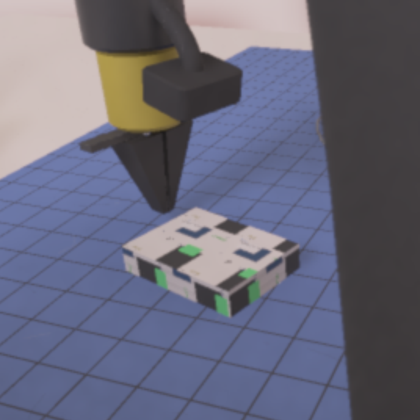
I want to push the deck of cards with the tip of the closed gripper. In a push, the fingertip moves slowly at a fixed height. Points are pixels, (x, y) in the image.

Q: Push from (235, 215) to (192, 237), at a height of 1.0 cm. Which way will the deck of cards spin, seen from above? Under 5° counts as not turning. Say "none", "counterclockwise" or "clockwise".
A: counterclockwise

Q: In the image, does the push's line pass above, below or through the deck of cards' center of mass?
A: Above it

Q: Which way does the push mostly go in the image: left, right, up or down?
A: left
